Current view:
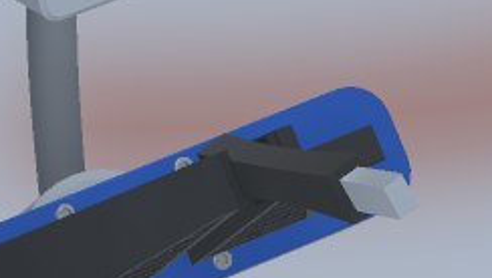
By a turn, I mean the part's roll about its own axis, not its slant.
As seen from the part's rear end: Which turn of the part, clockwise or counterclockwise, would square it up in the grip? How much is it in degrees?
15.2 deg counterclockwise

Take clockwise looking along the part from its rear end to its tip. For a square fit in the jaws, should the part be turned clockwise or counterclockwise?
Counterclockwise
